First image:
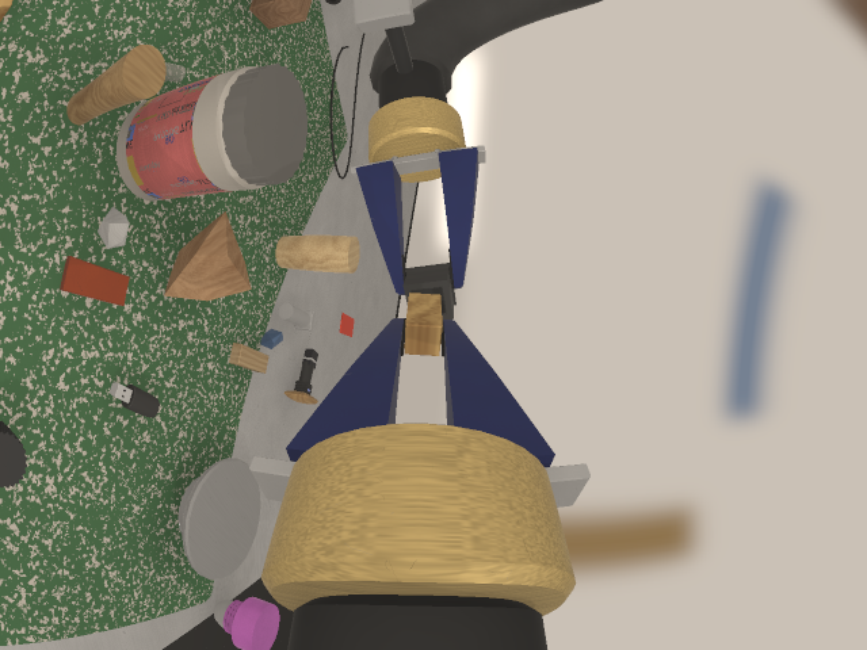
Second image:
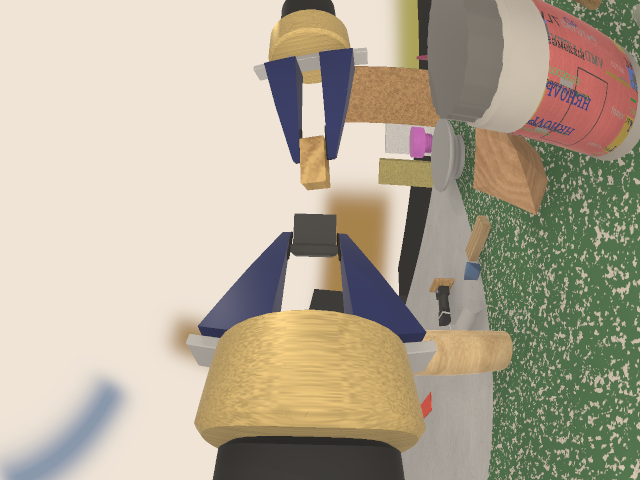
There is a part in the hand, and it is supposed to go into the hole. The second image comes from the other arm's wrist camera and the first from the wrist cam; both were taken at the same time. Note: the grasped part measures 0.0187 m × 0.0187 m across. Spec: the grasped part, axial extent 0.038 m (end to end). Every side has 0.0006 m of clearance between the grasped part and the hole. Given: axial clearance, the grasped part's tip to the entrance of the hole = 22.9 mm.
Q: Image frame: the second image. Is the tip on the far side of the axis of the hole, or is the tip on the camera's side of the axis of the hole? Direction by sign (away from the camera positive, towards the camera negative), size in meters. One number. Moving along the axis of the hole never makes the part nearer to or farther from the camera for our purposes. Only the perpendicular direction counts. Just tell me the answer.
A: -0.0089
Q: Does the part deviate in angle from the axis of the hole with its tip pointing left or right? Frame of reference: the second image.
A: right
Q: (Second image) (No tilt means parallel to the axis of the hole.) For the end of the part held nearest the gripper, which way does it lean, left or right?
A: left
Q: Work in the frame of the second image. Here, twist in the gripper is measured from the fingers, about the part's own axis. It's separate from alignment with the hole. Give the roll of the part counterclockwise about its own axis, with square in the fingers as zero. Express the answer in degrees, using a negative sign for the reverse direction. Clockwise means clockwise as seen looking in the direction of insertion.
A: -2
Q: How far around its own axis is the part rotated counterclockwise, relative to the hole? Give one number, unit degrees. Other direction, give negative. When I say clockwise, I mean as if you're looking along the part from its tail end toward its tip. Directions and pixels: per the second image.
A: -14
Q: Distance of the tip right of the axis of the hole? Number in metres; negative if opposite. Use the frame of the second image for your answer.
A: -0.0001
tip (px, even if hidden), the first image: (423, 307)
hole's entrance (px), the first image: (428, 302)
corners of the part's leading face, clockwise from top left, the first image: (410, 293), (439, 295), (436, 320), (408, 318)
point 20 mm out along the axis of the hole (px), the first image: (426, 317)
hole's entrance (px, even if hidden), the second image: (315, 218)
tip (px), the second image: (316, 186)
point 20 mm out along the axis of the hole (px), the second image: (316, 193)
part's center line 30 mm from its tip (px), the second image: (314, 150)
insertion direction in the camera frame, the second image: [-0.03, 0.99, -0.11]
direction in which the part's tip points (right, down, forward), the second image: [0.05, 0.99, -0.10]
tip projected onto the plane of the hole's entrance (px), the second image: (315, 215)
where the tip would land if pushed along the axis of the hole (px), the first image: (426, 290)
